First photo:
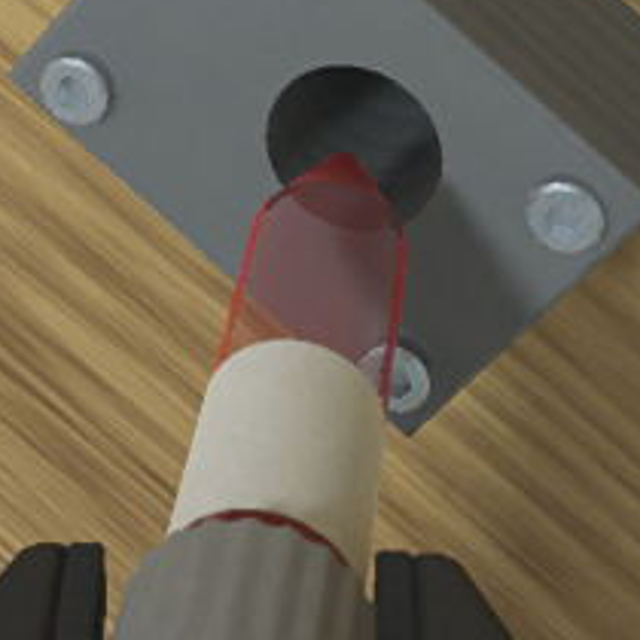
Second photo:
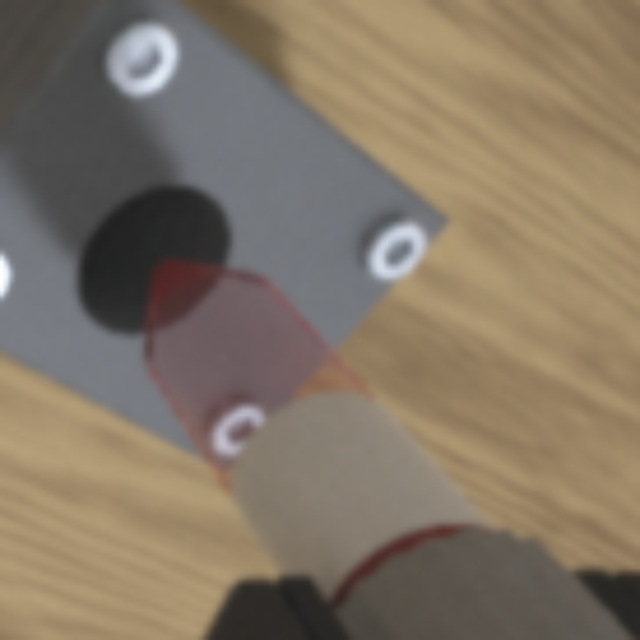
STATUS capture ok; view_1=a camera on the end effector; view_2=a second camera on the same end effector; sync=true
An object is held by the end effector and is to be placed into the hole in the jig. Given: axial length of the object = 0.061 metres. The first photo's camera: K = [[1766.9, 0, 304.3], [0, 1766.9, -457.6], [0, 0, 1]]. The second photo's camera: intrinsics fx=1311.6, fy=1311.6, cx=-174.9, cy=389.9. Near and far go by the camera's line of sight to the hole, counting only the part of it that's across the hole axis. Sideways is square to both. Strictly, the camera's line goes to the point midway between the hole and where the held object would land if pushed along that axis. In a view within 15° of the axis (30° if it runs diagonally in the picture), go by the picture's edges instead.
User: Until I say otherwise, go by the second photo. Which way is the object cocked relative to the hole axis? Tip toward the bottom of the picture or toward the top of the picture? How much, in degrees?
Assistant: 5 degrees up
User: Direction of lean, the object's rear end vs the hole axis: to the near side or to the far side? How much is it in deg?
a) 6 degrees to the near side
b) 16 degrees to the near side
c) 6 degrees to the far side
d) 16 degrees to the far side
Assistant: a
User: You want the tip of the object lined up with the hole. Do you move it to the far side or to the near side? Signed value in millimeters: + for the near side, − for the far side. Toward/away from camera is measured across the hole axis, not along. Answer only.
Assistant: -0.1
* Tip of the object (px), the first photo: x=344, y=168
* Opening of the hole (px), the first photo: x=353, y=149
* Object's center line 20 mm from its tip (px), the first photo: x=313, y=322
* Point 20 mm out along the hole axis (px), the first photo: x=289, y=288
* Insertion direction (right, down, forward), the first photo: [0.27, -0.21, 0.94]
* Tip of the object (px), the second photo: x=168, y=275
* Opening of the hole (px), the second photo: x=154, y=262
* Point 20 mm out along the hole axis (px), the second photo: x=268, y=373
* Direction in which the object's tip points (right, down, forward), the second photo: [-0.13, -0.53, 0.84]
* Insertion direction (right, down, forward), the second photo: [-0.26, -0.53, 0.81]
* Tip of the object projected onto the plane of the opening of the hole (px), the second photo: x=154, y=261
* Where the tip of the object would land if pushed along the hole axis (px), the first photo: x=352, y=150
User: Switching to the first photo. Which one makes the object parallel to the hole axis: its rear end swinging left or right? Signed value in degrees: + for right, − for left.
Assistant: -7
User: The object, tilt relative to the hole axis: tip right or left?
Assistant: Left
